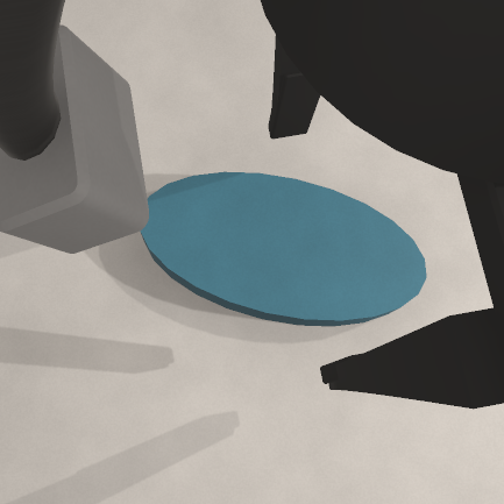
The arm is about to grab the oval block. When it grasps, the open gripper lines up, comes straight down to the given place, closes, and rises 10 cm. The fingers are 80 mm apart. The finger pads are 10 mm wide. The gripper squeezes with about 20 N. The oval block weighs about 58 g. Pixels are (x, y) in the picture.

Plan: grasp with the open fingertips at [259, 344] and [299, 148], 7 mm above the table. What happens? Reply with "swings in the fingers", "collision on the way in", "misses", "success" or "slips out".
success
